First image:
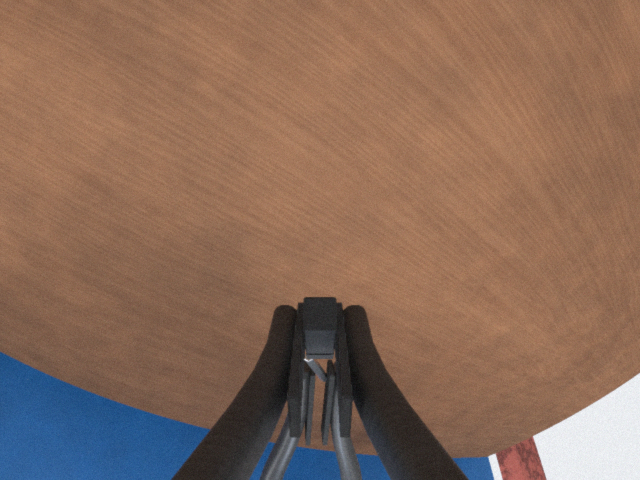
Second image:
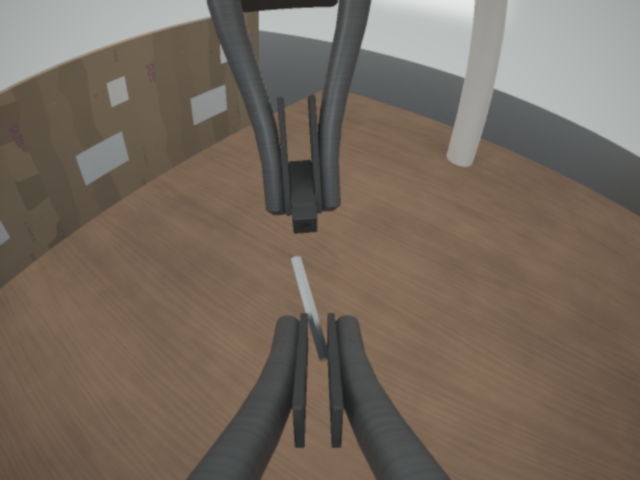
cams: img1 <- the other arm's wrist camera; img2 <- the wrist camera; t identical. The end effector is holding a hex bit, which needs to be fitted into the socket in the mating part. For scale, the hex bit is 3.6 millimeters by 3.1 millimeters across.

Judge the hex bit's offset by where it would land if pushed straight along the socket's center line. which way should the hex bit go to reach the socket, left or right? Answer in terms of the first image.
right
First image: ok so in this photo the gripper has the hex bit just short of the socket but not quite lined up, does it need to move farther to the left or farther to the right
farther to the right
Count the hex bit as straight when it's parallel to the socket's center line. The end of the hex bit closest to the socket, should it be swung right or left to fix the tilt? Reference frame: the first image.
It should be swung right.
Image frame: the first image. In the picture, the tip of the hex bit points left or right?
left
